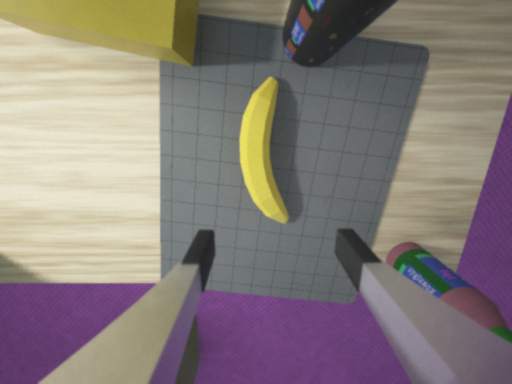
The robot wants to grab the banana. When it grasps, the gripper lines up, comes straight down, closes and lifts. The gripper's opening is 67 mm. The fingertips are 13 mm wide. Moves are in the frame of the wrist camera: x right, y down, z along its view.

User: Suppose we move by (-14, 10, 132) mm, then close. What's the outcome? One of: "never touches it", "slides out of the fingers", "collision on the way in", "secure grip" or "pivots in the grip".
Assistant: collision on the way in

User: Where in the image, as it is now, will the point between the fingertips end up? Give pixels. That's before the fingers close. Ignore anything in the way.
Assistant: (252, 225)

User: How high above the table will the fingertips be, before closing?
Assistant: 6 mm

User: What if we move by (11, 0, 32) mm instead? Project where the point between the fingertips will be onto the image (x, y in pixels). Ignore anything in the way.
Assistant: (287, 231)

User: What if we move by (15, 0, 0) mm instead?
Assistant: (302, 241)

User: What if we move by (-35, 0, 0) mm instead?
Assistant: (213, 241)

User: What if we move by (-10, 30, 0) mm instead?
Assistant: (256, 296)

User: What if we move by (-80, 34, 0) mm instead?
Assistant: (132, 302)

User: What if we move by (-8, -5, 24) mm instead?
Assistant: (259, 226)

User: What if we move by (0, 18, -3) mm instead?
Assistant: (275, 275)

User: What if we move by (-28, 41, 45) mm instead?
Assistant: (233, 283)
